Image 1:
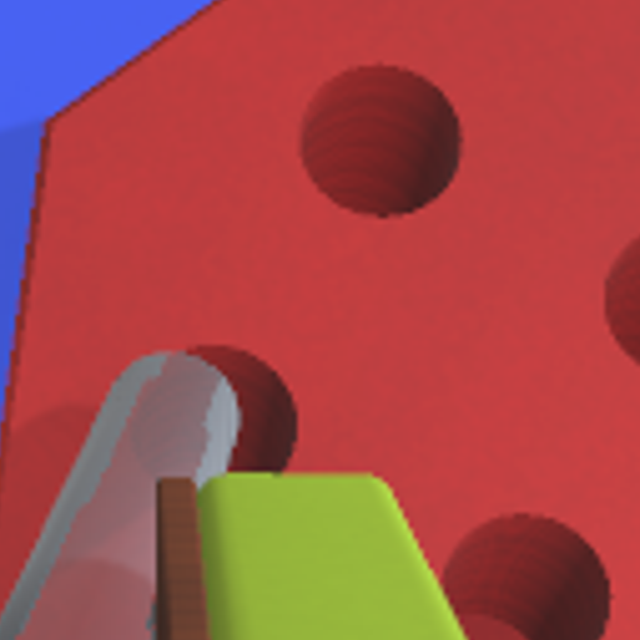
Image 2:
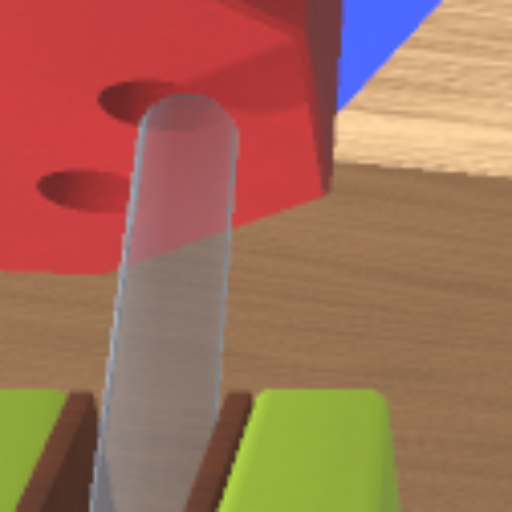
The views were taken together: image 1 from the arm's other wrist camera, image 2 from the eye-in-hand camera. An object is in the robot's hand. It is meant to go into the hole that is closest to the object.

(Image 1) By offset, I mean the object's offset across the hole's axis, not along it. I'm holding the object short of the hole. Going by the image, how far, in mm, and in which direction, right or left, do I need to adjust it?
2.5 mm, right
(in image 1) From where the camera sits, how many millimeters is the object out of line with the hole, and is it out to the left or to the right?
2.5 mm, to the left
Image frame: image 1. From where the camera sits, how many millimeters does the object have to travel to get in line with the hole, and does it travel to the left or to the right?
2.5 mm, to the right
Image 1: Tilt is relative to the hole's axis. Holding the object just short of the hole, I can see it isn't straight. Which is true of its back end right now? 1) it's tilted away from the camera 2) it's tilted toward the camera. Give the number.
2
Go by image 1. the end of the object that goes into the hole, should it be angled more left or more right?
left
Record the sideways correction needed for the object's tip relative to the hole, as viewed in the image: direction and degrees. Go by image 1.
Left, 3.8°
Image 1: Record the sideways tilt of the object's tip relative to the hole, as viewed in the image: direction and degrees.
Right, 3.8°
